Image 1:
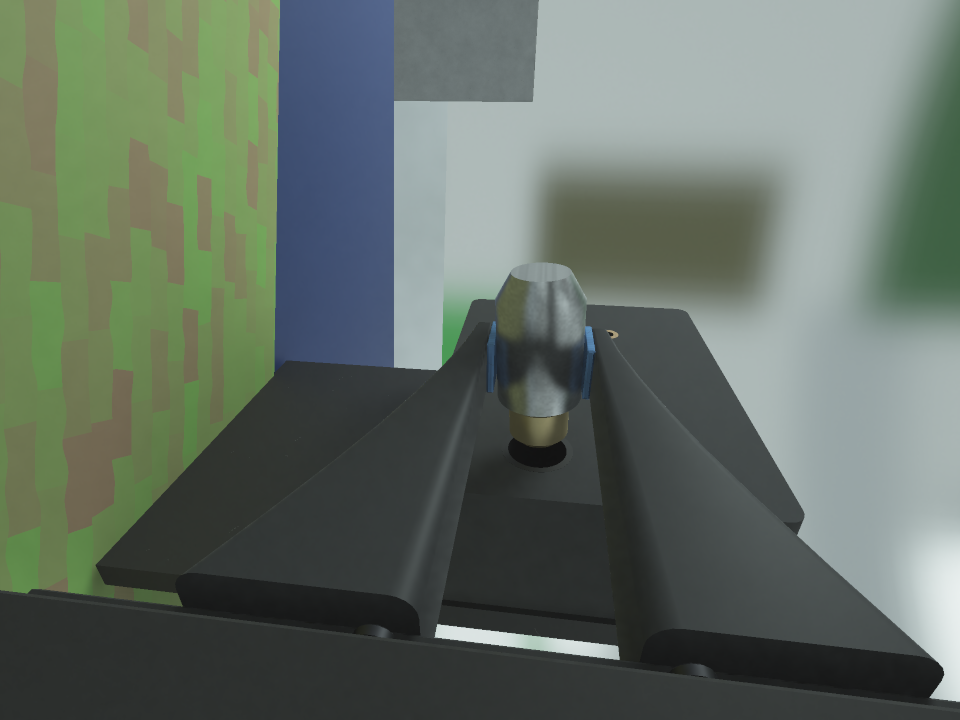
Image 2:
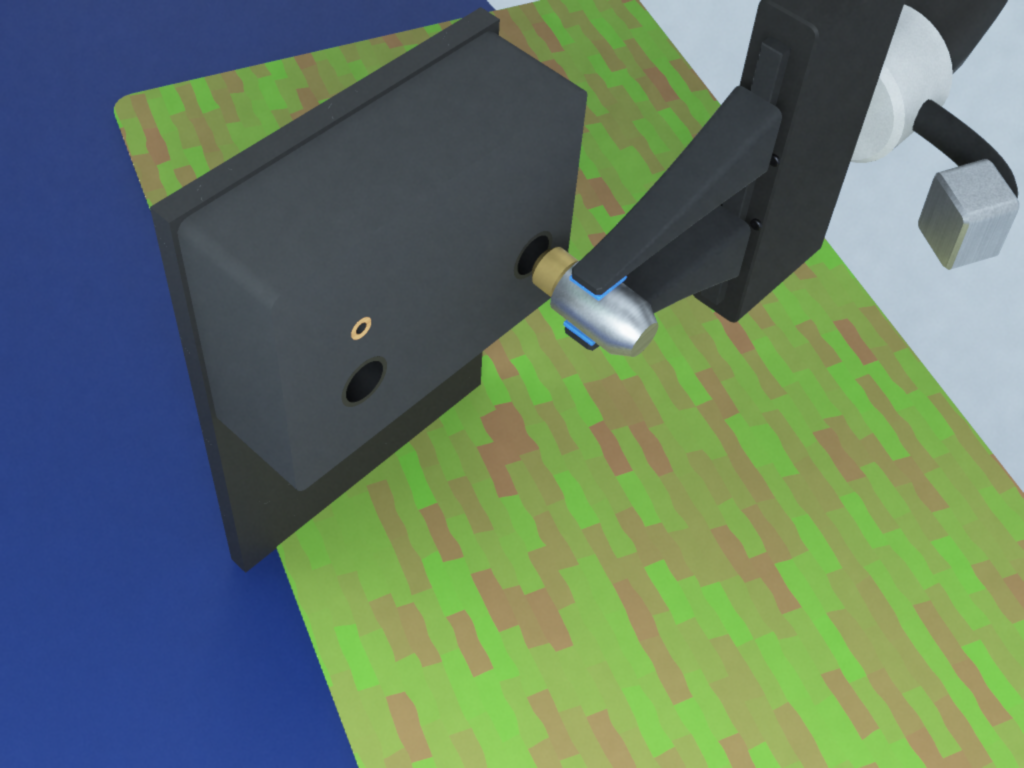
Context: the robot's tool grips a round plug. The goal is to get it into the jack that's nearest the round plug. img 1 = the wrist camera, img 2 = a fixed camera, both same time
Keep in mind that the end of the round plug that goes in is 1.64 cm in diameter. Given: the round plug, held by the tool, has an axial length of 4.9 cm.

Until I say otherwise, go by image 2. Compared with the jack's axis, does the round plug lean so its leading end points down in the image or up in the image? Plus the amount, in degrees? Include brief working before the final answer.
Leading end at (542, 262)
30 mm back along its center line: (604, 309)
If it were straight, that would be at (605, 307)
The difference has a component of 2.2 px down in the image
At about 2.84 px/mm, that's 2.2 / 2.84 = 0.8 mm
Its rear end leans asin(0.8 / 30) = 2° that way, so its leading end points up in the image
Answer: up, 2°
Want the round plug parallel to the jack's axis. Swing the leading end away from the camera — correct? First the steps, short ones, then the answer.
If it were straight, the round plug would be seen about 65° from end-on
It's seen about 67° from end-on
Its rear end leans 67 - 65 = 2° away from the camera, so its leading end points towards the camera
Answer: yes
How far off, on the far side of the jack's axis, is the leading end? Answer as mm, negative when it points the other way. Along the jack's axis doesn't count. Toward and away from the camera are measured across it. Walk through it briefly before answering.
Image 2: leading end at (542, 262), jack at (533, 255)
Image 1: leading end at (538, 435), jack at (537, 449)
Let g be the gap along the axis, d the offset away from image 2's camera, and s the offset downward in image 2
s ≈ 0.0 mm
In image 2 it looks 4.3 mm out along the axis: 0.9 g + 0.43 d = 4.3
In image 1 it looks 0.0 mm across the axis (right is positive): -0.79 d - 0.61 s = 0.0
Solving: g = 4.8 mm, d = 0.0 mm
Answer: 0.0
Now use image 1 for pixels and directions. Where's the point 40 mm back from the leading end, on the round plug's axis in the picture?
(540, 304)
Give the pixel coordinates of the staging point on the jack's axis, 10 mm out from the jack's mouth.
(539, 420)
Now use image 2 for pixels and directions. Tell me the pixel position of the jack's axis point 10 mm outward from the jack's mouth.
(553, 269)
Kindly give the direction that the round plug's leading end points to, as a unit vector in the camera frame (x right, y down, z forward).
[-0.72, -0.59, 0.36]
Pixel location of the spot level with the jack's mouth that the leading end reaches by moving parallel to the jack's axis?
(533, 255)
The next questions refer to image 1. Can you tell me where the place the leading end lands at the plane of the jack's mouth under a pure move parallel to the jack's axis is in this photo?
(537, 449)
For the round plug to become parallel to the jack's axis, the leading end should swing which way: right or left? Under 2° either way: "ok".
left
